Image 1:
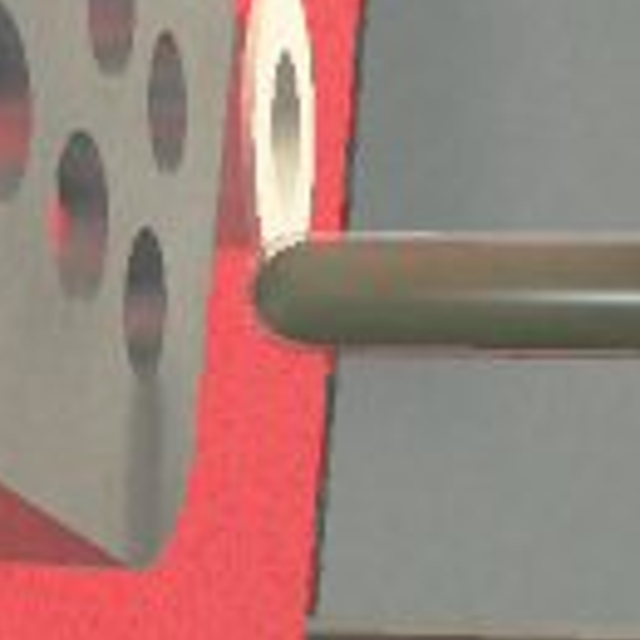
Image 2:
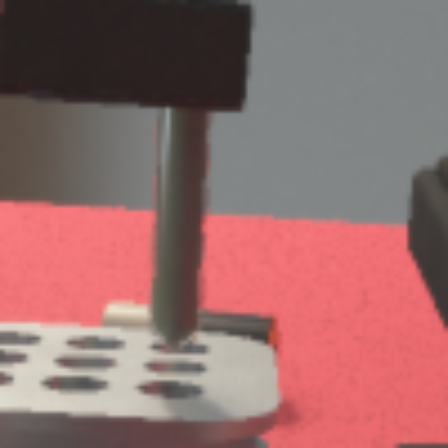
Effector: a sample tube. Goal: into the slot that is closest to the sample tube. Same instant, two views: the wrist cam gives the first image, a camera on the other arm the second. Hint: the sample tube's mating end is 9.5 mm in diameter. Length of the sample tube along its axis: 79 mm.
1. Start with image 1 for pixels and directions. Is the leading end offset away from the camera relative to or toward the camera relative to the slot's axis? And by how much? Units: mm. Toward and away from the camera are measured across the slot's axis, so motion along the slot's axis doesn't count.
Away, 0.5 mm

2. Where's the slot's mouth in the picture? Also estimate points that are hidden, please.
(146, 304)

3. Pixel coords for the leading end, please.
(244, 292)

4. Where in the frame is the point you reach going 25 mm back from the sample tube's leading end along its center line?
(571, 296)

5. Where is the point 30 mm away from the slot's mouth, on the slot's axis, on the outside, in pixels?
(538, 310)

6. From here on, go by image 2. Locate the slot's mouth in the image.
(170, 389)

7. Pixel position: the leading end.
(173, 346)

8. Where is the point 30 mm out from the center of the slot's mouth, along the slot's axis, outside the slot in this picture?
(178, 218)

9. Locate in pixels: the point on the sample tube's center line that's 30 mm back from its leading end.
(181, 174)

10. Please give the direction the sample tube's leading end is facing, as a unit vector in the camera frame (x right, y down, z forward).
[-0.04, 0.97, 0.22]

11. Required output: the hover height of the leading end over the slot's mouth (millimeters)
7.5 mm

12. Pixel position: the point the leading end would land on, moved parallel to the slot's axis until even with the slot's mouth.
(171, 387)

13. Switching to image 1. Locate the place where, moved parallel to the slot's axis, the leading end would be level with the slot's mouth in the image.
(148, 290)

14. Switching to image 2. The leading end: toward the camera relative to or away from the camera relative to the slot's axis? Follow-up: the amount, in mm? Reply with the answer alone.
Away, 1.2 mm
